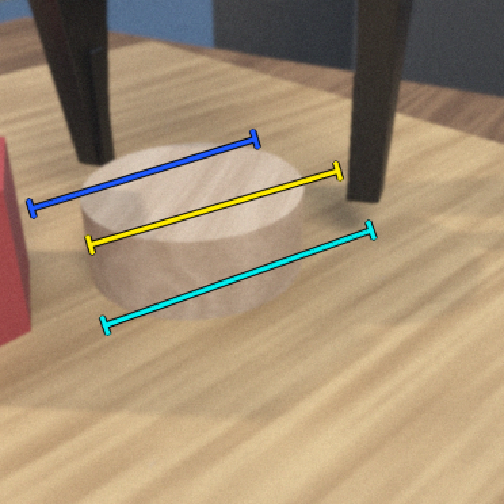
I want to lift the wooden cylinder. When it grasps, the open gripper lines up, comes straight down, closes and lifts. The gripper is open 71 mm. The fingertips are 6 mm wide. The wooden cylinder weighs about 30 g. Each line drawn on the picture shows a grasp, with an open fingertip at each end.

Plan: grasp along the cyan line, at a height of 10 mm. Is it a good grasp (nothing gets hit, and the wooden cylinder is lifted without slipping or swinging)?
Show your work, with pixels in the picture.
Open fingertips: (105, 325) and (371, 230)
Way in: clear.
The fingers overlap it by 11 mm from their tips.
They only catch its edge, so the first finger pushes it aside.
Answer: No
